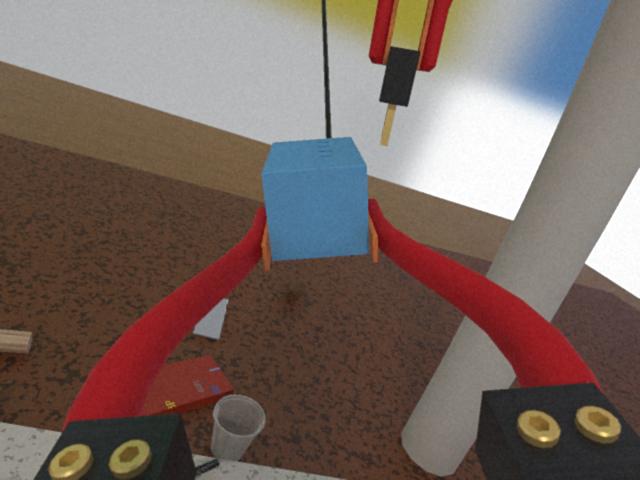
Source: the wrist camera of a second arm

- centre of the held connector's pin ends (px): [384, 140]
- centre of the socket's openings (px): [324, 147]
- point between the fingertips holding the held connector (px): [400, 67]
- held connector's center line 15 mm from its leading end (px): [394, 95]
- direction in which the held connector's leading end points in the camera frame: [-0.17, 0.91, 0.37]
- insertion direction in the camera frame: [0.07, 0.91, 0.40]
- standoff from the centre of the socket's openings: 1.2 mm
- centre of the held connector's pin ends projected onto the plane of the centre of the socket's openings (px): [384, 143]
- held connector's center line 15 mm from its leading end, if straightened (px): [383, 95]
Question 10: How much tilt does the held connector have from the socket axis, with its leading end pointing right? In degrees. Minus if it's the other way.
-13
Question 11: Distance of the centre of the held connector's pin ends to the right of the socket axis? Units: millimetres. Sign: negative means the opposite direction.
+21.0
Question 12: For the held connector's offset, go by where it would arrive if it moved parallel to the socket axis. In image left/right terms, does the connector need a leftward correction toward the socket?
Yes
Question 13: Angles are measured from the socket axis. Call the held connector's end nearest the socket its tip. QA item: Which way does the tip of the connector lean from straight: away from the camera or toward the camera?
The tip leans 2° toward the camera.
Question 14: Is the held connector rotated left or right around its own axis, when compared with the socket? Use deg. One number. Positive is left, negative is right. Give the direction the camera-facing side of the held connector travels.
+10
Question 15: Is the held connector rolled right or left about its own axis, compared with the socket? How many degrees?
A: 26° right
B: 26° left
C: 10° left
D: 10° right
C
